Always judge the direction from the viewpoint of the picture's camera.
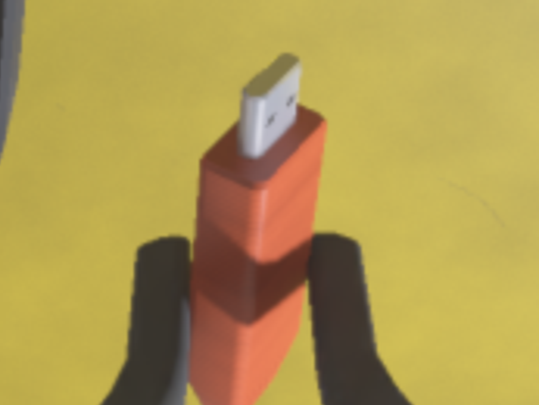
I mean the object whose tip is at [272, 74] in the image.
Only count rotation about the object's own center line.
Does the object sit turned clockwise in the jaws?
Yes
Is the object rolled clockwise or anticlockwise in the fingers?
Clockwise
